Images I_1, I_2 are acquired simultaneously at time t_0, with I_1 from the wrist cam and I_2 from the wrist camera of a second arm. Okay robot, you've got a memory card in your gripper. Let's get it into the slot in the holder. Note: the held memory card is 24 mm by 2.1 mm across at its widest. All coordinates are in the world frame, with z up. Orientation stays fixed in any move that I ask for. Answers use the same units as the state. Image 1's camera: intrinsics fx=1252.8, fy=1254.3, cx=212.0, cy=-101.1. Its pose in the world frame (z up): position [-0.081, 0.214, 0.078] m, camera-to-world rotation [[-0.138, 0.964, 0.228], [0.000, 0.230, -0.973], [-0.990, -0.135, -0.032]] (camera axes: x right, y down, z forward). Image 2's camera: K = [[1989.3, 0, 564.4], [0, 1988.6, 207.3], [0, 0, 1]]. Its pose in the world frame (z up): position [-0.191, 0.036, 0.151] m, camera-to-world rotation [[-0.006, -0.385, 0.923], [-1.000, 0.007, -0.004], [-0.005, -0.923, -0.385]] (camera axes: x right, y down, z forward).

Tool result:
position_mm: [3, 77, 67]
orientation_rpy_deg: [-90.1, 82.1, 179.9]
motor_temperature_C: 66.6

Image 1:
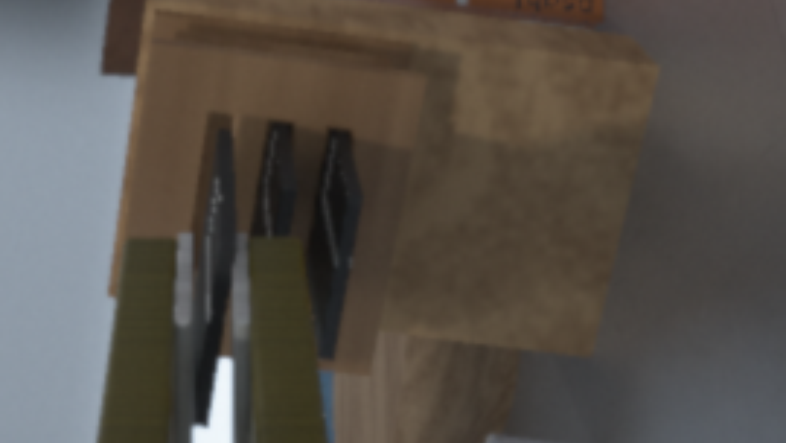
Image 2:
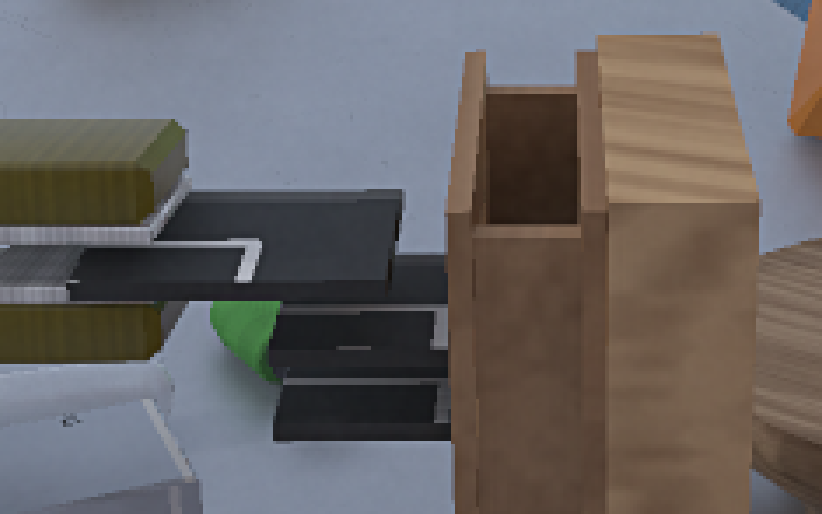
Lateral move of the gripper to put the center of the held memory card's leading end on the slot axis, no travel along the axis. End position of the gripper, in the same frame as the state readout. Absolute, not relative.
[5, 77, 67]
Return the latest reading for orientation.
[-90.1, 82.1, 179.9]
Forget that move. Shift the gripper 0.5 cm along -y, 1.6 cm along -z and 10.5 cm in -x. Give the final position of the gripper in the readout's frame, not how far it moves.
[-102, 72, 51]
